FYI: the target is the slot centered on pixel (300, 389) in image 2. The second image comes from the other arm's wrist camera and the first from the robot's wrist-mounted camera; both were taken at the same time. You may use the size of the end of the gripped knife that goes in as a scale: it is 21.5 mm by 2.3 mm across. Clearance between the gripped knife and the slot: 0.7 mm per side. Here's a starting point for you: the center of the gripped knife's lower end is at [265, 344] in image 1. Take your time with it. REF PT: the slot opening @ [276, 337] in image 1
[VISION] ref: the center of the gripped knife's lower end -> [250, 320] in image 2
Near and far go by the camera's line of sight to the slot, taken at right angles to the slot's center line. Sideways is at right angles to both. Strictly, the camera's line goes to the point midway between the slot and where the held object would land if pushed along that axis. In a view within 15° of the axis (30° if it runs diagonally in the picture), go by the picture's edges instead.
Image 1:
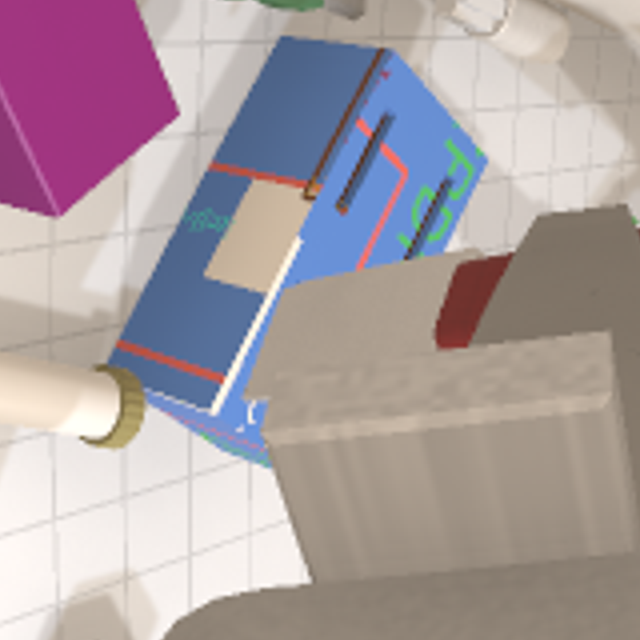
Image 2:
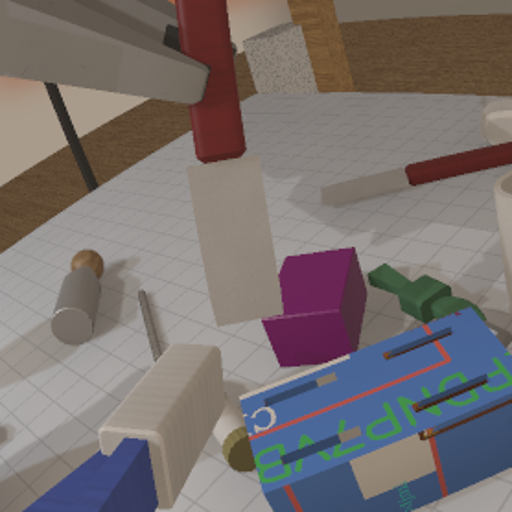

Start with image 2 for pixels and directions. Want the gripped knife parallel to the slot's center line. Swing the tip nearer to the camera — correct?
No

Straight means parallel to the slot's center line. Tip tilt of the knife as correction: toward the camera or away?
As correction, the tip should be tilted 18° away from the camera.

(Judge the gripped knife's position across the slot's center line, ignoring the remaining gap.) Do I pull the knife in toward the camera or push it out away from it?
Pull it in toward the camera, 19.7 mm.

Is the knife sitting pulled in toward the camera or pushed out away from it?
Pushed out away from the camera, 19.7 mm.

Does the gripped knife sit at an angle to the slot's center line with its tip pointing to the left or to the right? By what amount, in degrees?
Left, 11°

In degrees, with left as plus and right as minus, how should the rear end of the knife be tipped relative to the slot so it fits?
+11°

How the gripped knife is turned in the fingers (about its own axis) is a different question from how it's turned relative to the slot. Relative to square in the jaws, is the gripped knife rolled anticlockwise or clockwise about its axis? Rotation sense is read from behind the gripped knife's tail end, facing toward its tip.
Anticlockwise
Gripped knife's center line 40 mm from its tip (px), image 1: [418, 321]
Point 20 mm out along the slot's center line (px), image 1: [357, 361]
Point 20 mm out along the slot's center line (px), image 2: [279, 338]
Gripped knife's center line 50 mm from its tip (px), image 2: [221, 156]
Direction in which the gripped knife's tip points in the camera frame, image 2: [0.13, 0.96, 0.26]
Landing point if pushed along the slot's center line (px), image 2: [267, 360]
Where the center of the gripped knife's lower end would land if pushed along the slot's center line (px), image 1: [198, 324]
